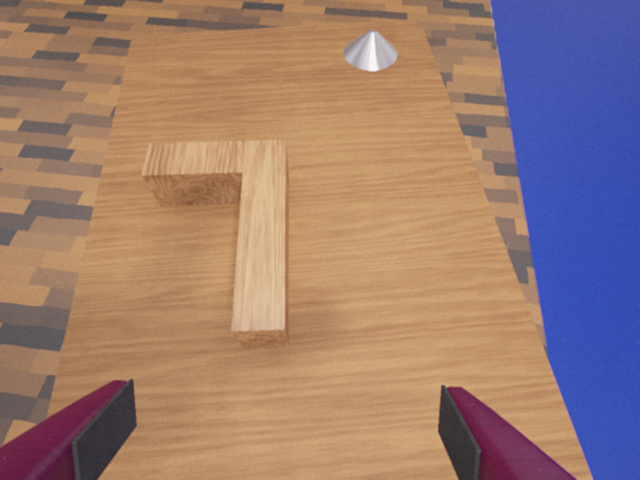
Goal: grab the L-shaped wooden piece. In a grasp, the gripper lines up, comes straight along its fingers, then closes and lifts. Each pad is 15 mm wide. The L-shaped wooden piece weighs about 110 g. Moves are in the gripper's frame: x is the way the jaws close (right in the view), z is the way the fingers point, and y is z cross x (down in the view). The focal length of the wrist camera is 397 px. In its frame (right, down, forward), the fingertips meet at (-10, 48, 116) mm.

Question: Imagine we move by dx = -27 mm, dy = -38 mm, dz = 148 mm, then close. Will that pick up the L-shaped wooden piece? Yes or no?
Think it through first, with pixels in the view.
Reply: Open fingertips: (197, 214) and (335, 216)
Their height above the table: 19 mm
Way in: clear.
The fingers overlap it by 27 mm from their tips.
Width at the pads: 28 mm
Once gripped, the pads press on it head-on.
Weight: about 110 g
Center of mass: (243, 214)
The pads can hold that.
Answer: Yes

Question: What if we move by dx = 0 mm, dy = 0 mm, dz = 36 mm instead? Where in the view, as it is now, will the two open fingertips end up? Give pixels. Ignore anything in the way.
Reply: (179, 348) and (412, 352)

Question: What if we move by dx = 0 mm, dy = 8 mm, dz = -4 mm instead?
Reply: (131, 436) and (440, 442)

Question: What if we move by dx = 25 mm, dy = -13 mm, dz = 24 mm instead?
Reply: (238, 330) and (495, 334)

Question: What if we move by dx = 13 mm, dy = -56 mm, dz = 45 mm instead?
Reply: (214, 198) and (448, 202)

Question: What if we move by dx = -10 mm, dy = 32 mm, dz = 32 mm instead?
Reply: (153, 430) and (383, 434)
